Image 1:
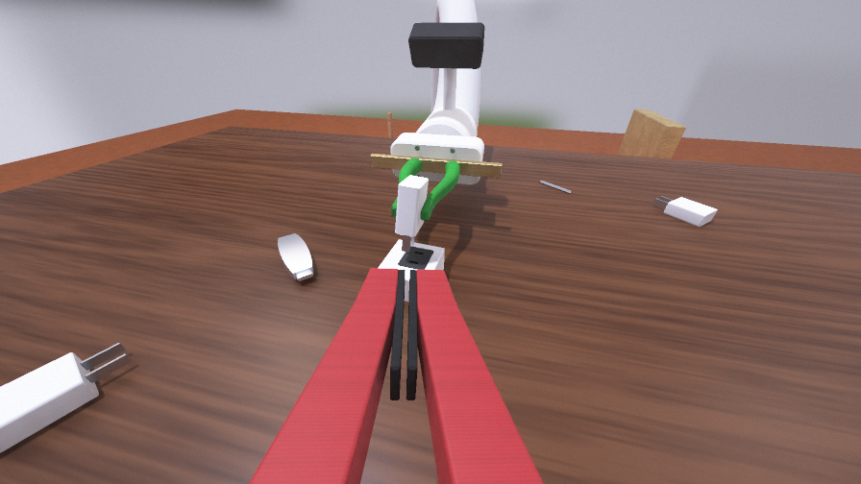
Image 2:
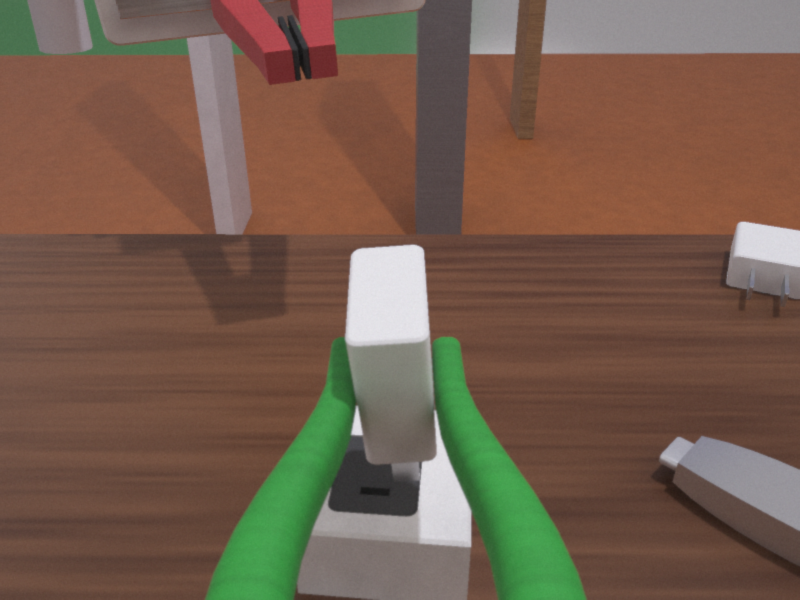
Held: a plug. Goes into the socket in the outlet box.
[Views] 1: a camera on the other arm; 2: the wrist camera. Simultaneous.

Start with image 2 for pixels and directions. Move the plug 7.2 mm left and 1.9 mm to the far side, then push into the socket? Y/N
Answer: No. Tilt the plug's tail end 5° right and 9° to the far side, pivoting on its lower end. Twist it 6° clockwise, as seen from its tail end. Then make that move, and guide it straight in.
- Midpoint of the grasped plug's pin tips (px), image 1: (407, 248)
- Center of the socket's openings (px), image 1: (416, 257)
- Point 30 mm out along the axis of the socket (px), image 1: (415, 225)
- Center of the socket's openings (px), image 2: (378, 472)
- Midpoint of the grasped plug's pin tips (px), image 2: (406, 457)
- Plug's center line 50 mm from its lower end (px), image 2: (388, 305)
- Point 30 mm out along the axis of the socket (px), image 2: (375, 379)
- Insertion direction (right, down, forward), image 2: [0.01, 0.85, 0.52]
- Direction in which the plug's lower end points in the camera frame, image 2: [0.08, 0.76, 0.65]
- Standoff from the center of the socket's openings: 6.9 mm
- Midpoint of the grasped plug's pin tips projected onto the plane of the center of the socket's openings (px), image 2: (406, 478)
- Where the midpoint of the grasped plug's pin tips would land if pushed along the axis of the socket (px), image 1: (408, 255)
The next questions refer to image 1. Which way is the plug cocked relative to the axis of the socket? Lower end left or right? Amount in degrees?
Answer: Left, 7°
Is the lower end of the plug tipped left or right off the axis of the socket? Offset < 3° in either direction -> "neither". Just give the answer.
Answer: Left
